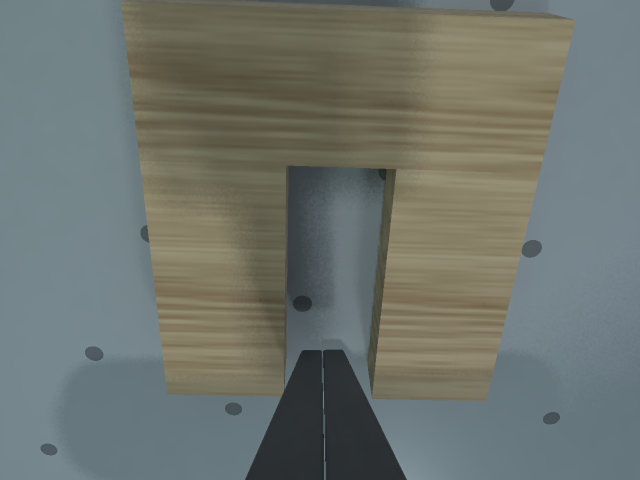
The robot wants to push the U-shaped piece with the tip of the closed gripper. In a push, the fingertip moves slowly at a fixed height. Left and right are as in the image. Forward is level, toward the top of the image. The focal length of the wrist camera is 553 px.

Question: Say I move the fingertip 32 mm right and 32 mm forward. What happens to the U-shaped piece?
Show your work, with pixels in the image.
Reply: The push goes from (322, 359) to (464, 246).
In the image, it goes mostly right.
The center of mass is at (337, 211).
The push's line passes below the center of mass.
Pushing right, below the center of mass, turns it counterclockwise.
Answer: It slides, and turns counterclockwise by about 30° (seen from above).

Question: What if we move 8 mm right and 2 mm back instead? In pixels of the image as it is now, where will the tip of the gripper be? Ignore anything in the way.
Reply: (353, 364)

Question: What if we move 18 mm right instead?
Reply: (393, 358)
